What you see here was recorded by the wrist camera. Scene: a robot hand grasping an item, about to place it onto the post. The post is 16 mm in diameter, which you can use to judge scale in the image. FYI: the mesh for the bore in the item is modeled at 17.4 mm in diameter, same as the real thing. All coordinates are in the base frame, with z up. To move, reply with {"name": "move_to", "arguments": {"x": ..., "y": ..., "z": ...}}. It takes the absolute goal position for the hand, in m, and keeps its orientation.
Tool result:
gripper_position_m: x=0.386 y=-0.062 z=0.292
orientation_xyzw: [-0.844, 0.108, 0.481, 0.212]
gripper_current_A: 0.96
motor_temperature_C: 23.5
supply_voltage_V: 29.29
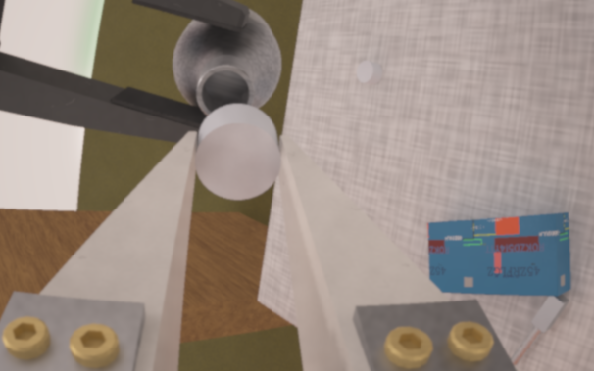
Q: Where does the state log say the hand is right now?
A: x=0.386 y=-0.062 z=0.292
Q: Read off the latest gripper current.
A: 0.96 A
